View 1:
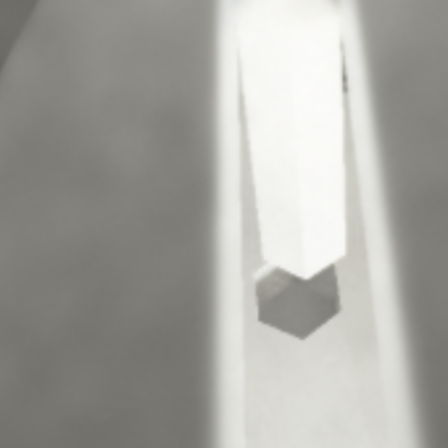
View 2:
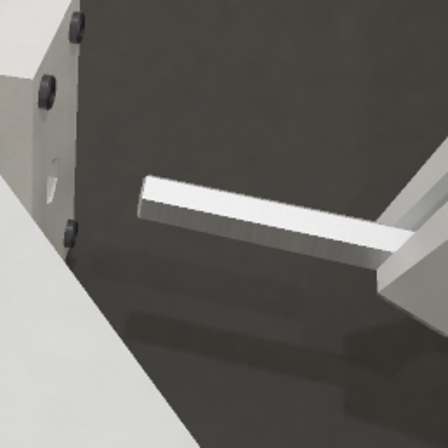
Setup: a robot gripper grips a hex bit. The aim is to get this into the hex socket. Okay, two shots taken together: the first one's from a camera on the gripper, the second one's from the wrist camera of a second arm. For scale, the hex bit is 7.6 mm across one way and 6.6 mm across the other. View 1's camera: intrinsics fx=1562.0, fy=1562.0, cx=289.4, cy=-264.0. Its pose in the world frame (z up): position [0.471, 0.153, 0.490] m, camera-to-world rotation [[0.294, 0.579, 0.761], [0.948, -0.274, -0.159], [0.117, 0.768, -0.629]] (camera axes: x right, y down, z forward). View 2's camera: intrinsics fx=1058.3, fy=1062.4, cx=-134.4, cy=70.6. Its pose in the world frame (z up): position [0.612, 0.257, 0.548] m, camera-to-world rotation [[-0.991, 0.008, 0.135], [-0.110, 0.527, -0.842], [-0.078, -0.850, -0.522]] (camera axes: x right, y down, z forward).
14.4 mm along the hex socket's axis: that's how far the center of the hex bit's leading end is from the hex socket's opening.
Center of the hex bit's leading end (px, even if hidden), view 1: (303, 236)
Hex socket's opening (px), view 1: (297, 292)
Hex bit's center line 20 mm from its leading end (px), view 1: (294, 116)
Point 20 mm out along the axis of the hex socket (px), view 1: (291, 201)
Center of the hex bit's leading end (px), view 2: (141, 195)
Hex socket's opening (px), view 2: (52, 180)
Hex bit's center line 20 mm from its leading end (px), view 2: (274, 224)
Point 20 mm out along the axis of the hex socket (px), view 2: (178, 202)
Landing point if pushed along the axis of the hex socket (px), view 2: (51, 179)
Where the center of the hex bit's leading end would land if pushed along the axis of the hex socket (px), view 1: (306, 298)
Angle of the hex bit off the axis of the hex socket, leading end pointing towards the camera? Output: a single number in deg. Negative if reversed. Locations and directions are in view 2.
+2
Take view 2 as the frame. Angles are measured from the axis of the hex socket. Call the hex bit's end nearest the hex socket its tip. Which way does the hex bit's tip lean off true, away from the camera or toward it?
Toward
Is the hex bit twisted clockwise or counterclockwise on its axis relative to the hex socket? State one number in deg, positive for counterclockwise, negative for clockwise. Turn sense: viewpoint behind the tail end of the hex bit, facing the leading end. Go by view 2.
-3
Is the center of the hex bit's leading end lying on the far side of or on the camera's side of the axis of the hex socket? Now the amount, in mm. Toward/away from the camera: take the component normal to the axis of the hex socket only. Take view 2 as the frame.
1.0 mm to the camera's side
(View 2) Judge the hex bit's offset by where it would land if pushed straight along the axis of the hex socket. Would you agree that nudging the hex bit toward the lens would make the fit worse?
Yes
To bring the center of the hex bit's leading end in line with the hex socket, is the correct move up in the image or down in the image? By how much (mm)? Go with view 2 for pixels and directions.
0.1 mm down
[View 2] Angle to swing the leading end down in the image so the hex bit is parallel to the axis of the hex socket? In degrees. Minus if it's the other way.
+2
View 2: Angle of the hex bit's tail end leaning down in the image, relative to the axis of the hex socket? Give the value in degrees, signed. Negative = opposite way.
+2
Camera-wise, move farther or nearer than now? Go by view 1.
Farther
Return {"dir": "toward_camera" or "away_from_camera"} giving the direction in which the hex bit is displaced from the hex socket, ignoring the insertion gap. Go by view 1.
{"dir": "toward_camera"}
